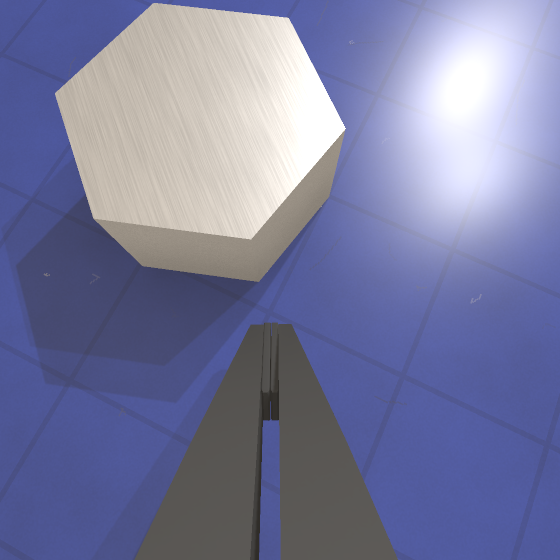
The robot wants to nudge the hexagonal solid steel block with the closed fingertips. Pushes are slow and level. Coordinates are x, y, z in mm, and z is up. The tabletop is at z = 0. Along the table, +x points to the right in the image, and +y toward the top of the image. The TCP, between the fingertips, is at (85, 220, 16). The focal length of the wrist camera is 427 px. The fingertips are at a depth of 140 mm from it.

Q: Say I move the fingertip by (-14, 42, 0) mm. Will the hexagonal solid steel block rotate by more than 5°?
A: No

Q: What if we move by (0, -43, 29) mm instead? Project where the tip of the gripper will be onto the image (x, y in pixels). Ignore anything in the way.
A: (268, 497)

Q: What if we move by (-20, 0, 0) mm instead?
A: (211, 335)

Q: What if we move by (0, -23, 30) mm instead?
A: (268, 409)
